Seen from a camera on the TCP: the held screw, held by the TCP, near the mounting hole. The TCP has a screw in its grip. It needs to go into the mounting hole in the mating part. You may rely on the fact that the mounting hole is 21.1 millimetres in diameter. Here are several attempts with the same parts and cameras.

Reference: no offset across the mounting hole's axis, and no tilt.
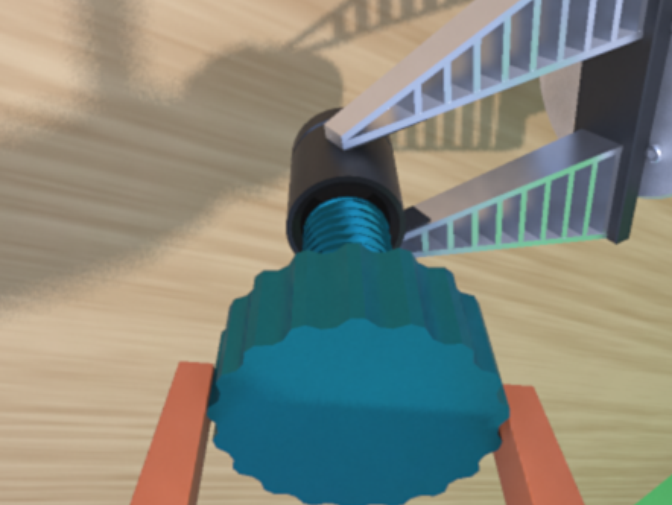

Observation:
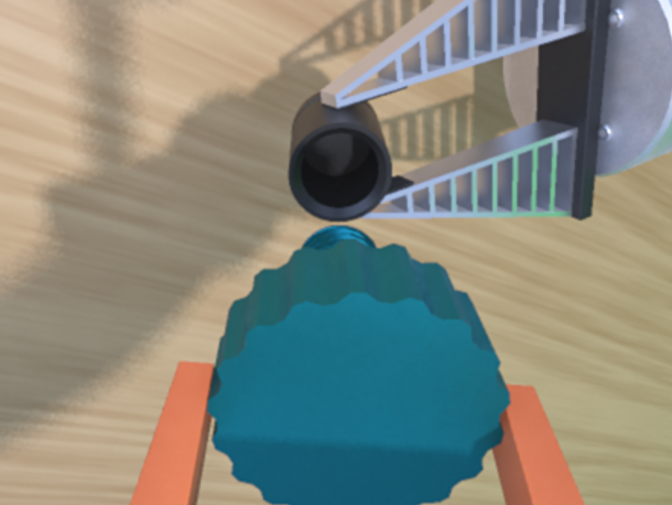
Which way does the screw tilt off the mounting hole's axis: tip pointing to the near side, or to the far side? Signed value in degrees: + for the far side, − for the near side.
1

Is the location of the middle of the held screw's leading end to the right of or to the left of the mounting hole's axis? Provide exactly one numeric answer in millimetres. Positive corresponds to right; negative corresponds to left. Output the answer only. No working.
-2.7

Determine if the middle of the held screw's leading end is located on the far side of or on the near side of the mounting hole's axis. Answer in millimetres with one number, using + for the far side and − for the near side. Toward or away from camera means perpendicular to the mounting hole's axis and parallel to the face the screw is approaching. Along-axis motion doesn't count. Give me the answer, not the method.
10.7

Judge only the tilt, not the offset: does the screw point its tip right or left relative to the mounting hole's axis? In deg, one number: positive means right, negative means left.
-1
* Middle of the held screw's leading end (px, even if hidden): (337, 261)
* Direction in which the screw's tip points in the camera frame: [0.03, -0.53, 0.85]

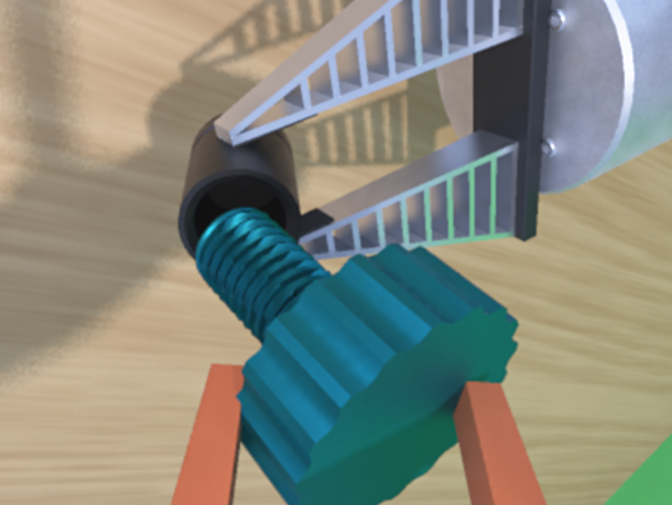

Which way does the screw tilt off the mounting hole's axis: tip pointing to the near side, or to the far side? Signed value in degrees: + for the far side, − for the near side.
-5

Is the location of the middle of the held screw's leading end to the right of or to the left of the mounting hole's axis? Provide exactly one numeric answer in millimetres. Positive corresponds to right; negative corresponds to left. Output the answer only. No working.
-1.5

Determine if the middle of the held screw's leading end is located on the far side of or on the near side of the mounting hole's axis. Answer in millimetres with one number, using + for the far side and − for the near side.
1.5

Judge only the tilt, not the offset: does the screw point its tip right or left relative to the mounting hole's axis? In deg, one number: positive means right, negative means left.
-33
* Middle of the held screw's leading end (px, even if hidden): (232, 245)
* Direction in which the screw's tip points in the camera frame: [-0.56, -0.58, 0.59]
